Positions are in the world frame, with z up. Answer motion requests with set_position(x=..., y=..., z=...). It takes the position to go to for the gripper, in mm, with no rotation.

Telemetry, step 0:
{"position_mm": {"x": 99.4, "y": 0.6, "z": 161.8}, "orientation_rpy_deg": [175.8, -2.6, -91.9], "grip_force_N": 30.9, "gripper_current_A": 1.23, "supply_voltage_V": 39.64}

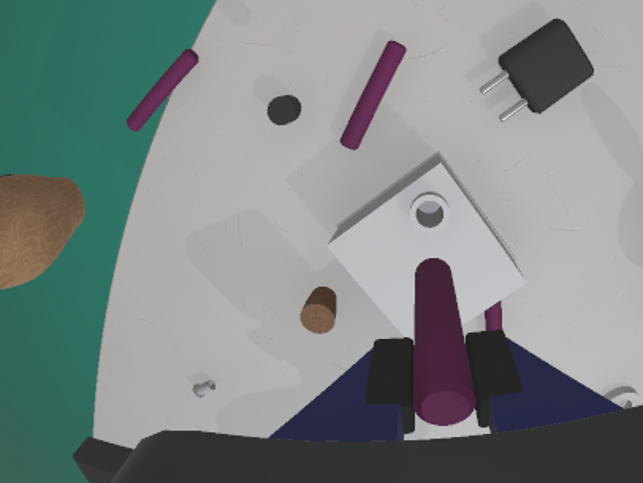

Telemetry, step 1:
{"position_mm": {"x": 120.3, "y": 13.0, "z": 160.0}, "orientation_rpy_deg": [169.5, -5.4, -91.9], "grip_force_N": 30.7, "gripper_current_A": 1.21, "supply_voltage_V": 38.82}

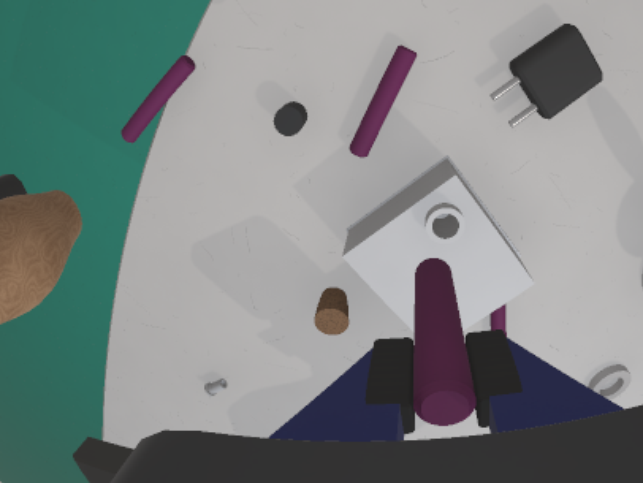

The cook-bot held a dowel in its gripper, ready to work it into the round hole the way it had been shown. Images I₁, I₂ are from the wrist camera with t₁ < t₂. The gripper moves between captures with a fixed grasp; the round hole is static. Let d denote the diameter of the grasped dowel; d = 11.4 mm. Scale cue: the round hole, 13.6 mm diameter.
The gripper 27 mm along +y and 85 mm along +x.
set_position(x=205.3, y=40.0, z=160.0)
